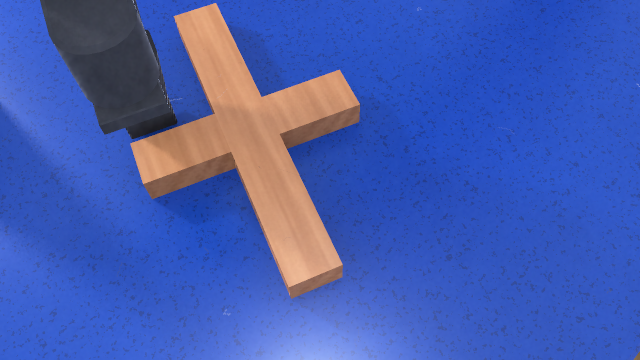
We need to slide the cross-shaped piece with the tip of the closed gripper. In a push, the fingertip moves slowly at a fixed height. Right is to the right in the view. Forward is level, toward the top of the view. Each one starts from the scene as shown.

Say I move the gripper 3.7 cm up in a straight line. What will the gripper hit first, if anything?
Nothing

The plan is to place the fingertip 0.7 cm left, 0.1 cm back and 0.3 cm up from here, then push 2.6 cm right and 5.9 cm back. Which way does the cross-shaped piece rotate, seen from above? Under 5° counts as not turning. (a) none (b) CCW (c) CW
b

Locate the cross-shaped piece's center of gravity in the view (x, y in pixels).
[248, 132]
